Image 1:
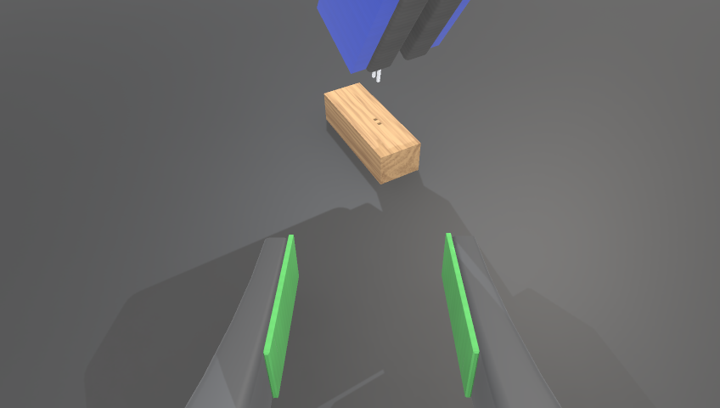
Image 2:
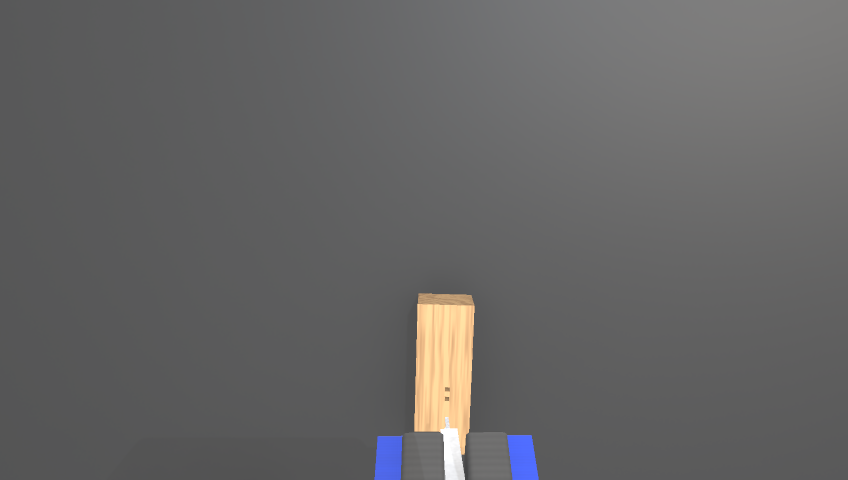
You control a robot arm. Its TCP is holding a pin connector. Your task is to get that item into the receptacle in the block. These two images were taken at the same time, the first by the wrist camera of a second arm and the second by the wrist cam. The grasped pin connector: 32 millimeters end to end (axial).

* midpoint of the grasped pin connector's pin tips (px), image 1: (375, 79)
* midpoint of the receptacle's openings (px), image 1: (377, 121)
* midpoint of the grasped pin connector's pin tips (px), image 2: (446, 423)
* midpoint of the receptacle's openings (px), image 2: (447, 394)
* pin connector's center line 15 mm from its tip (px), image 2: (451, 465)
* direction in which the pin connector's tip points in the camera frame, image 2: [-0.04, -0.23, 0.97]
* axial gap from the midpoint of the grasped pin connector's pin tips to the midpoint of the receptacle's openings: 15.5 mm
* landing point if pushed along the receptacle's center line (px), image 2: (444, 394)
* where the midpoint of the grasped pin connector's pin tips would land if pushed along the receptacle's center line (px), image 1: (375, 121)
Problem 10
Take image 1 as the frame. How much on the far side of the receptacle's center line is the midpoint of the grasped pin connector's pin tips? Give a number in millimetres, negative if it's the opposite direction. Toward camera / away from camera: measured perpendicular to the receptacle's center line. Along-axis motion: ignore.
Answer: -0.2
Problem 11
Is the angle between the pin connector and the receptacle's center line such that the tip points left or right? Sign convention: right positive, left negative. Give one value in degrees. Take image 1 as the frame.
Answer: -4
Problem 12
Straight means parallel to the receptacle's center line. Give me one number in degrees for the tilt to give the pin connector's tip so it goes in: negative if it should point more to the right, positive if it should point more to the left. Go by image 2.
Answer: -2°
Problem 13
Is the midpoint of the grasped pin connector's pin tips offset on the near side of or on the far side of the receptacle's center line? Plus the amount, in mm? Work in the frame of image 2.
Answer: near side, 0.1 mm
